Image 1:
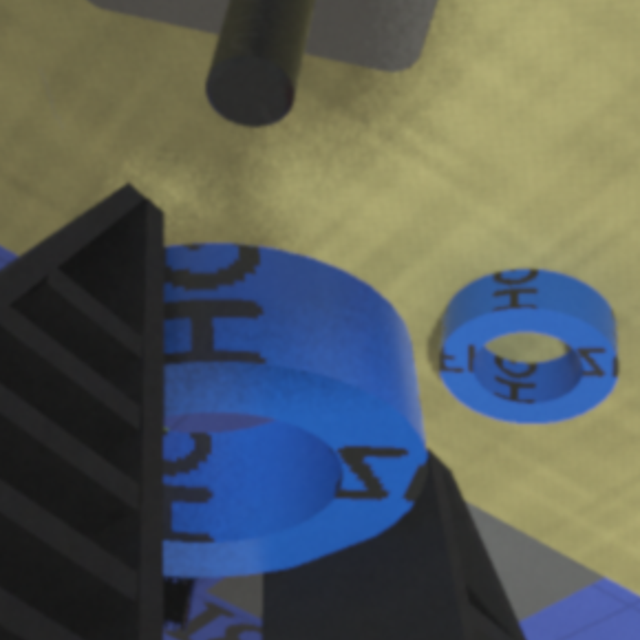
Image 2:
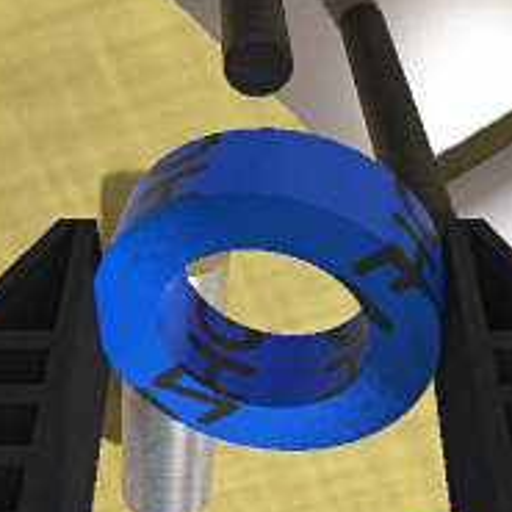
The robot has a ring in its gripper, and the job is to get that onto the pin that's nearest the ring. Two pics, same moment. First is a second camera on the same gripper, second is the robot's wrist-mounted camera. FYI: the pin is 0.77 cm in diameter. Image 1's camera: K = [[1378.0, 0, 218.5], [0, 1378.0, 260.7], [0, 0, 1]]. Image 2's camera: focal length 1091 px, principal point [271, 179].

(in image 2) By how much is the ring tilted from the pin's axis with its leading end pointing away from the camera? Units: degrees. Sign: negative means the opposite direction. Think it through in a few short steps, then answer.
If it were straight, the ring would be seen about 37° from end-on
It's seen about 41° from end-on
Its rear end leans 41 - 37 = 4° further from the camera, so its leading end points nearer to the camera
Answer: -4
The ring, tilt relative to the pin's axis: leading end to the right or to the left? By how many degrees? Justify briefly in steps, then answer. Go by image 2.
Leading end at [279, 261]
10 mm back along its center line: [260, 344]
If it were straight, that would be at [287, 338]
The difference has a component of 28.3 px to the left
At about 12.86 px/mm, that's 28.3 / 12.86 = 2.2 mm
Its rear end leans asin(2.2 / 10) = 13° that way, so its leading end points to the right
Answer: 13 deg right
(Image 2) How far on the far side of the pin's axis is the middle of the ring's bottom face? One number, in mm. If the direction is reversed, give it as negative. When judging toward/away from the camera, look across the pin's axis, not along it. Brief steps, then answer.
Image 2: leading end at [279, 261], pin at [258, 68]
Image 1: leading end at [206, 368], pin at [248, 97]
Let g be the gap along the axis, d the offset away from image 2's camera, and s the offset to the right in image 2
s ≈ -0.1 mm
In image 2 it looks 16.5 mm out along the axis: 0.45 g + 0.9 d = 16.5
In image 1 it looks 18.4 mm out along the axis: 0.63 g - 0.64 d - 0.44 s = 18.4
Solving: g = 31.7 mm, d = 2.5 mm
Answer: 2.5
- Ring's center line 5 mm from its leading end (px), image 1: [208, 431]
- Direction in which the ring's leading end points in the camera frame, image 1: [-0.03, -0.79, 0.61]
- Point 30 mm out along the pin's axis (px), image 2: [276, 224]
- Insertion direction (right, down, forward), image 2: [-0.06, -0.53, 0.85]
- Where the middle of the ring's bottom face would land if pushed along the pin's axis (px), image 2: [259, 90]
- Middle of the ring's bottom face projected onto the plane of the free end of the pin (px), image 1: [272, 82]
